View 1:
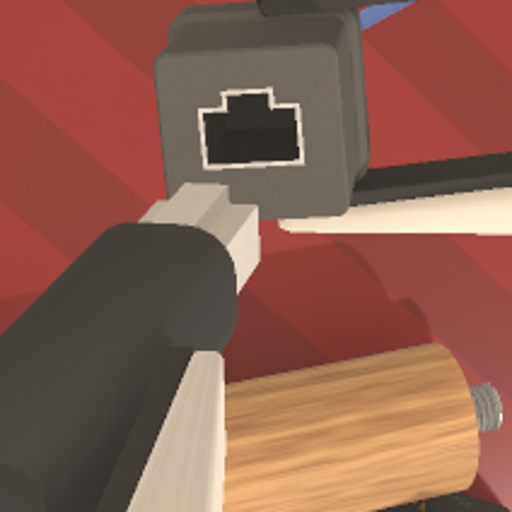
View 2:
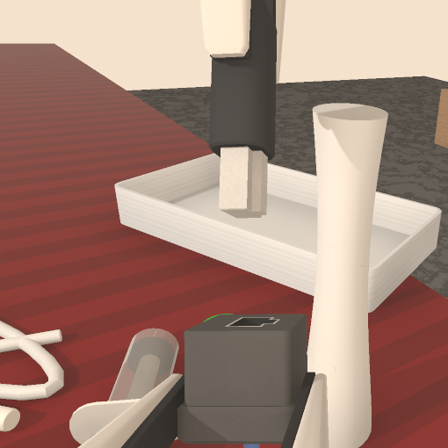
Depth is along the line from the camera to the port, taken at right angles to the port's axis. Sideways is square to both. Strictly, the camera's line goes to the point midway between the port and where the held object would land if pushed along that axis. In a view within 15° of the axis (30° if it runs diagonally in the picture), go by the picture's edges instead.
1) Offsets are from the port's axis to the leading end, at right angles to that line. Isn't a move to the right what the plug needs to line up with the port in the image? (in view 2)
Yes

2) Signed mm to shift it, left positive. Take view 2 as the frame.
-2 mm

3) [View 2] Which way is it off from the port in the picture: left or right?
Left

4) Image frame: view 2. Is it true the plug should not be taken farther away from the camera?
Yes

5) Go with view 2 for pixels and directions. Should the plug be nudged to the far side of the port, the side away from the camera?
No

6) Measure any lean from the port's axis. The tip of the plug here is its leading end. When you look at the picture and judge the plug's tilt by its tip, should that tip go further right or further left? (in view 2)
The tip should go further right.

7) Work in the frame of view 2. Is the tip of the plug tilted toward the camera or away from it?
toward

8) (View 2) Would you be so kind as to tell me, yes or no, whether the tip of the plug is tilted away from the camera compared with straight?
No

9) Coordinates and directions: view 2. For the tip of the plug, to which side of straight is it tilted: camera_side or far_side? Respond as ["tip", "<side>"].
["tip", "camera_side"]
